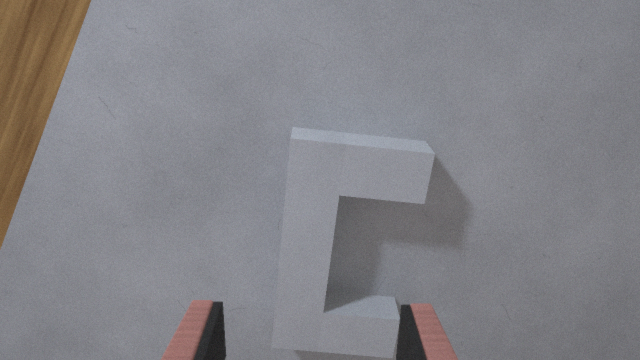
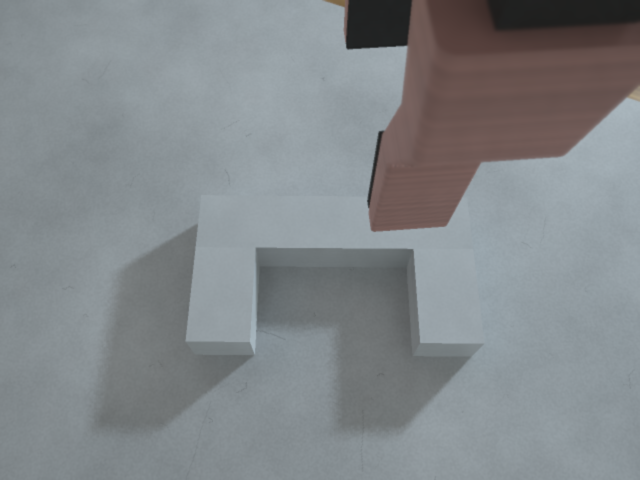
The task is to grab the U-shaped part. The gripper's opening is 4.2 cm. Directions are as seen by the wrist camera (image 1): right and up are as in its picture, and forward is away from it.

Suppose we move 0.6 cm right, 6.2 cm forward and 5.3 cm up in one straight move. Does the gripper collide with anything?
Yes
